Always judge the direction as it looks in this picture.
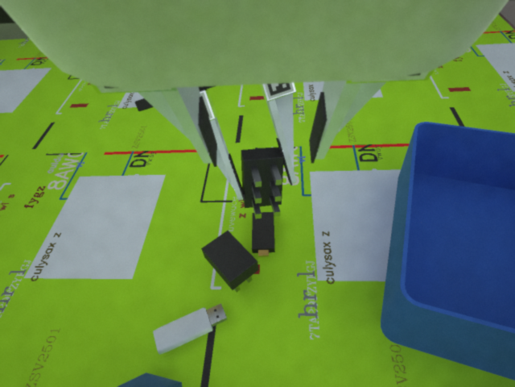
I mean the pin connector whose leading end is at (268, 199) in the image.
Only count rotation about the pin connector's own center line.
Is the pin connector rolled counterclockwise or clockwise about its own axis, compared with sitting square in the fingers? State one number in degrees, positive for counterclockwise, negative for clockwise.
-15.4

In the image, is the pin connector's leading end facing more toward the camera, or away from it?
toward

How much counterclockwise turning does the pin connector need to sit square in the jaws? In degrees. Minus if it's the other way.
15.4
